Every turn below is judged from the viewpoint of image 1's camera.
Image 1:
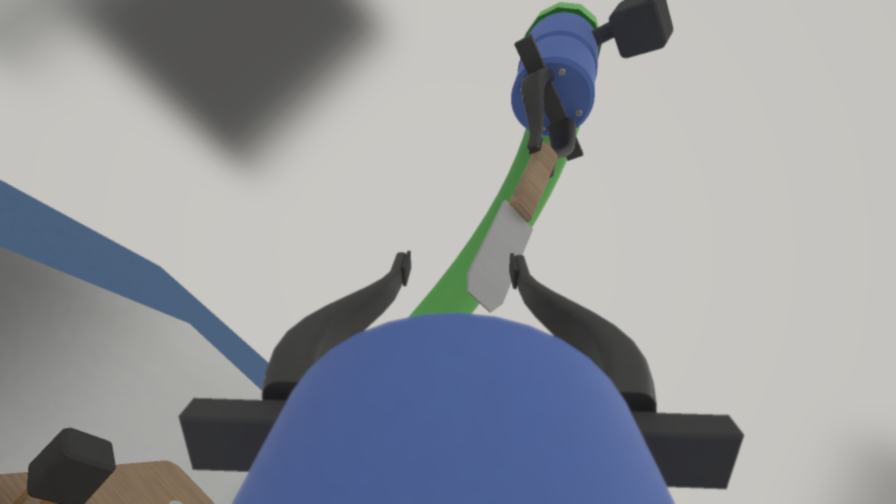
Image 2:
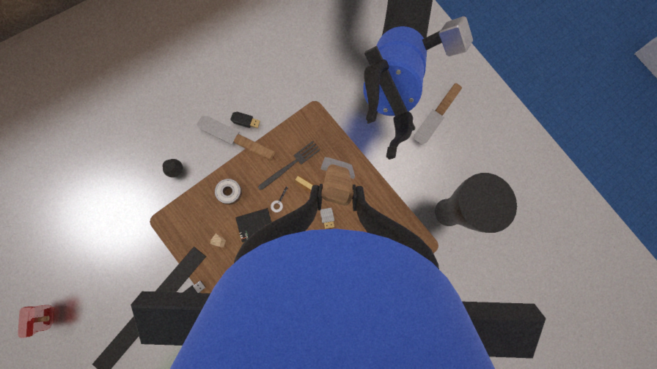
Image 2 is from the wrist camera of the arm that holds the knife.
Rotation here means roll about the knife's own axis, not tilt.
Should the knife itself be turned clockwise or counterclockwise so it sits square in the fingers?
Clockwise
